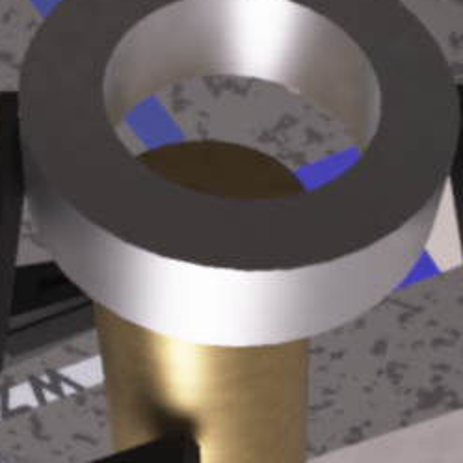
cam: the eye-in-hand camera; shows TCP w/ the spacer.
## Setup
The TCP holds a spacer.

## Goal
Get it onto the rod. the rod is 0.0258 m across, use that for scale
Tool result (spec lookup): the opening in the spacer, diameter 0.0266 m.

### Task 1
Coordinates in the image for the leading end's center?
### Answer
(235, 170)
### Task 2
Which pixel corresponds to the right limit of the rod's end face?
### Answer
(312, 210)
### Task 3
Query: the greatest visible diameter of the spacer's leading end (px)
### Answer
413 px
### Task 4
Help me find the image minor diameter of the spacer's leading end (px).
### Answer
321 px
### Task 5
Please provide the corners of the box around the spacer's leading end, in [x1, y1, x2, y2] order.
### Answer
[24, 23, 437, 345]
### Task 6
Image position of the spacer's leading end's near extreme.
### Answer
(241, 347)
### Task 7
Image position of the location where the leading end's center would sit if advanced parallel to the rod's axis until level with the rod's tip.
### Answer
(237, 262)
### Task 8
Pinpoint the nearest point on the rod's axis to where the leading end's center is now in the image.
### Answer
(194, 123)
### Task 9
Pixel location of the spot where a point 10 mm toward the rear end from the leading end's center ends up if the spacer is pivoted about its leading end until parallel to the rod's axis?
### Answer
(233, 95)
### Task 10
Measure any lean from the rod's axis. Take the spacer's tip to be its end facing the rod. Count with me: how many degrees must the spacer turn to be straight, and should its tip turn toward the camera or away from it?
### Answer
9 degrees, toward the camera.
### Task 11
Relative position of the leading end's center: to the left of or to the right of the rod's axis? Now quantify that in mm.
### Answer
right, 4 mm
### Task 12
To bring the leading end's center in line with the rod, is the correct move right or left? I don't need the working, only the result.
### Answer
left
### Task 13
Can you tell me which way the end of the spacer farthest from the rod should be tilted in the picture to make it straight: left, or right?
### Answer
Left
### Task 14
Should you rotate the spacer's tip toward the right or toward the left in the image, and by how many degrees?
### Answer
Toward the right, 5°
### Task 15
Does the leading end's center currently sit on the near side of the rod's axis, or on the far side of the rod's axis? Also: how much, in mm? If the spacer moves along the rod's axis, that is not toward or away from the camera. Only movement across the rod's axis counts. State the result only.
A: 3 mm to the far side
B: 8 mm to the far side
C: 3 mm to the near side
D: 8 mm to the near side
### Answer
D
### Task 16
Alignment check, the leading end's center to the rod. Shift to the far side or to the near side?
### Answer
far side
